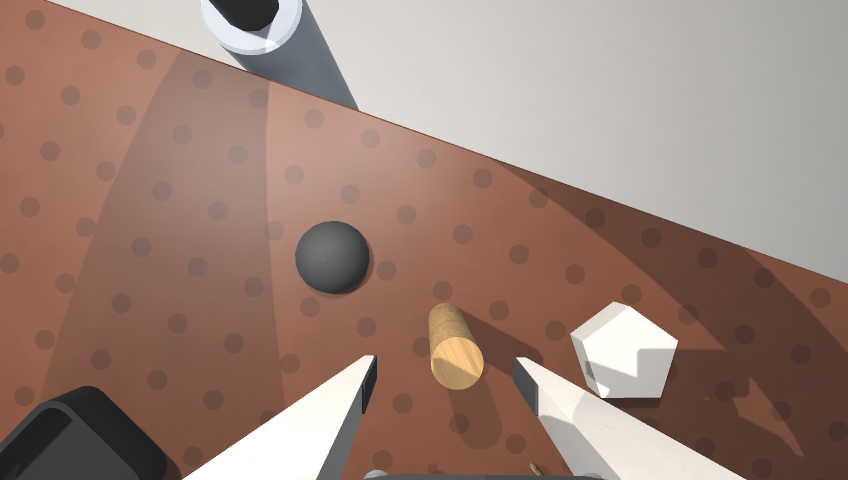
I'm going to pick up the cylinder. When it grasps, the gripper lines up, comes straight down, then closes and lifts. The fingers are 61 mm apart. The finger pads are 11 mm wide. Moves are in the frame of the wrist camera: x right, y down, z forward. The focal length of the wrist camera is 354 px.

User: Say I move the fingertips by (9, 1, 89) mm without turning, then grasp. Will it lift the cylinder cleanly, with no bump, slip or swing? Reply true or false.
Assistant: false
